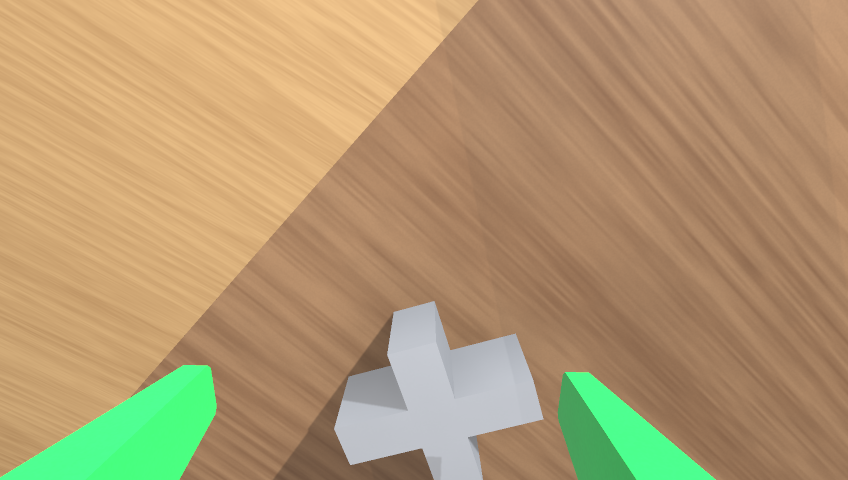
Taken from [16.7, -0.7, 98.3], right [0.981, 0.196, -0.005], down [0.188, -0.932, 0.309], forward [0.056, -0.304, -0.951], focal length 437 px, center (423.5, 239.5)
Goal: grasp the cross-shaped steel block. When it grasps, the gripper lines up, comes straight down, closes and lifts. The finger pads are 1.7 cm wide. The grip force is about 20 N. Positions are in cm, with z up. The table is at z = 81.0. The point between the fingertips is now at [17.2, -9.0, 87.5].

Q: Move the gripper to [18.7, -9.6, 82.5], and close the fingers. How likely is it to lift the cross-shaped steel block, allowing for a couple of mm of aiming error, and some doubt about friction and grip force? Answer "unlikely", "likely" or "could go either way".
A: could go either way

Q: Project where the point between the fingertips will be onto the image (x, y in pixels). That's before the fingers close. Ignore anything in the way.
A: [431, 332]

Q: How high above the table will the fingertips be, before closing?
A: 1.5 cm
